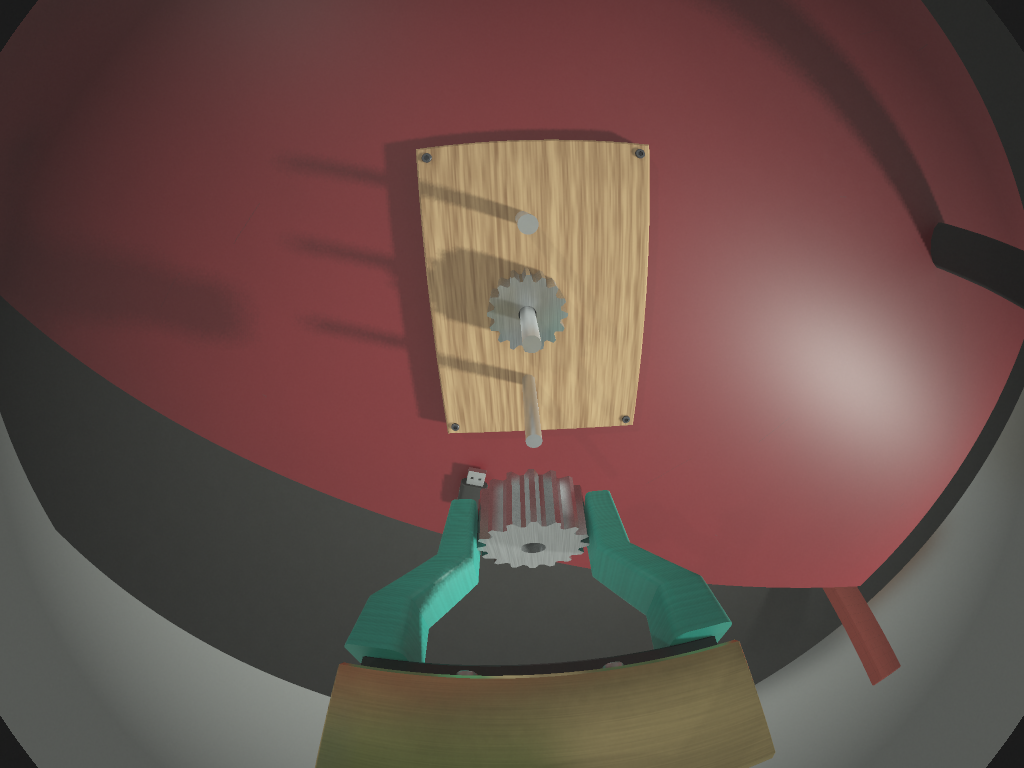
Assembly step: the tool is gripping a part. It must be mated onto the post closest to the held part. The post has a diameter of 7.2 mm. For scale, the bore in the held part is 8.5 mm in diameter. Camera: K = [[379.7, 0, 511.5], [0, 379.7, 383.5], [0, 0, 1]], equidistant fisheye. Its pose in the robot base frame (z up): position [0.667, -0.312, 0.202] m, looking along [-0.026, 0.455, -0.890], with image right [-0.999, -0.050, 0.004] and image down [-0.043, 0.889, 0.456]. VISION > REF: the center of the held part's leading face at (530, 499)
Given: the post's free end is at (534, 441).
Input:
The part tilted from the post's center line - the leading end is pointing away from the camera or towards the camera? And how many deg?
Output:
13.6° towards
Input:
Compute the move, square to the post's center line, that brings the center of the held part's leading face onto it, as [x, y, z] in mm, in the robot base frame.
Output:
[-2.5, -3.2, 0.0]
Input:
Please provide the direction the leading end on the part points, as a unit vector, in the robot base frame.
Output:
[0.02, -0.23, -0.97]
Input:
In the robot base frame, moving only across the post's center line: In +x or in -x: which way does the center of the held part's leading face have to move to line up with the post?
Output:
-x
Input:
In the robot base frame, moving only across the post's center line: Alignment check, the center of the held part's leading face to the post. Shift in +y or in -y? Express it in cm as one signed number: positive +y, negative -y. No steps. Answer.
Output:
-0.32
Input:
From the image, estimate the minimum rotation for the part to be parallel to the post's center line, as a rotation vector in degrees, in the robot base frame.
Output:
[14, 1, 0]
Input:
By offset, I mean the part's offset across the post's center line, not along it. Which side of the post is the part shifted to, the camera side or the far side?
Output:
The far side, 2.8 mm.
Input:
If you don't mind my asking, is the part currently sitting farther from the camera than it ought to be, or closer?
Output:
farther
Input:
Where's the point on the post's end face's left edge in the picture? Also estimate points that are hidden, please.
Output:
(525, 441)
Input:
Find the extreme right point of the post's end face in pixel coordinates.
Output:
(542, 440)
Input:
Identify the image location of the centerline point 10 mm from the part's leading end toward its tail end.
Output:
(532, 523)
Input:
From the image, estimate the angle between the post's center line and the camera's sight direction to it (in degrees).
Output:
35.9
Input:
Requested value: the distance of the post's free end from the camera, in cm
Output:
16.3 cm
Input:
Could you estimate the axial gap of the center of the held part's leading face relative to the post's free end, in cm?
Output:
3.23
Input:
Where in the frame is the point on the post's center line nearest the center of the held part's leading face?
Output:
(538, 493)
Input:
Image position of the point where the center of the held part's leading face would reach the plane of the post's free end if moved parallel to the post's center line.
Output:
(527, 446)
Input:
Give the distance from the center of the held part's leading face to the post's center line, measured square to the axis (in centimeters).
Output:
0.40
